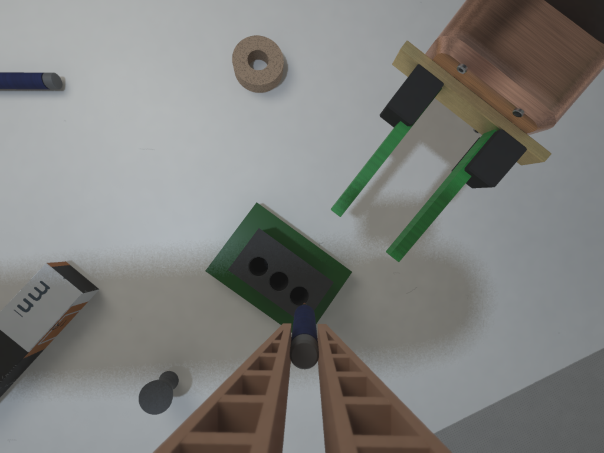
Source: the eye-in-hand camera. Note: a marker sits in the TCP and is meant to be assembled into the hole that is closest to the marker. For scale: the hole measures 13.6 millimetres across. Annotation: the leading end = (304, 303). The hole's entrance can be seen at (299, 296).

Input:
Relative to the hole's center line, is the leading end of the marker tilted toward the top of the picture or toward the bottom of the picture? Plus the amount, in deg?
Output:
3.1 deg up
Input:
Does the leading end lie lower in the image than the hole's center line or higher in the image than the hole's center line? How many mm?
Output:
5 mm lower
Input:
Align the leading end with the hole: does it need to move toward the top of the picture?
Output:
yes
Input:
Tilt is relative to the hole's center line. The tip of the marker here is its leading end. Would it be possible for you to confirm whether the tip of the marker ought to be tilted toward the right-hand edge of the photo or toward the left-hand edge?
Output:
It ought to be tilted toward the left-hand edge.
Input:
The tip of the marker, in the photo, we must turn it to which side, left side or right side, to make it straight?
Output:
left
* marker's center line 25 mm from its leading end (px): (304, 313)
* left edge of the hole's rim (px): (290, 296)
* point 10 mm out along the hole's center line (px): (300, 298)
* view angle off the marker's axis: 14.2 deg
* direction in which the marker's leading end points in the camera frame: [0.02, 0.00, 1.00]
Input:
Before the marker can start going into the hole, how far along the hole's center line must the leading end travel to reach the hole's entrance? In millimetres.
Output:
Can't tell exactly when looking along the axis: probably 0 to 5 mm. A side view would settle it.
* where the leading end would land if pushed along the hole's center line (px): (304, 303)
